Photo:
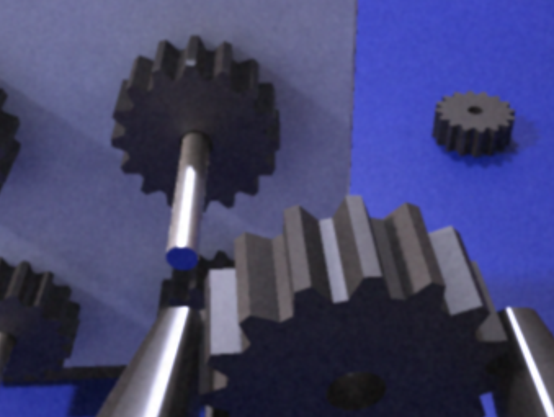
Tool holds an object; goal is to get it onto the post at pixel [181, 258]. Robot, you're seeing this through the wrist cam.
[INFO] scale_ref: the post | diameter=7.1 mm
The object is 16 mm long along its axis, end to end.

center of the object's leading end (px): [341, 310]
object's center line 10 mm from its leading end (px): [349, 357]
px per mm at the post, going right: 4.6
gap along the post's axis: 0.0413 m
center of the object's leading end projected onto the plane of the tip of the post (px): [326, 163]
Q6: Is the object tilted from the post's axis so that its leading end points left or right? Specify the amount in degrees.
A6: left, 4 degrees
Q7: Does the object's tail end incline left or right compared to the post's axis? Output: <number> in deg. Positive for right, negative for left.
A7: 4
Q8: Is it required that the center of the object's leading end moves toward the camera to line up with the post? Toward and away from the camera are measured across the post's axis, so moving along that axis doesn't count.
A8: no
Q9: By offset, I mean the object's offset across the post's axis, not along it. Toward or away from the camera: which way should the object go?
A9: Away from the camera
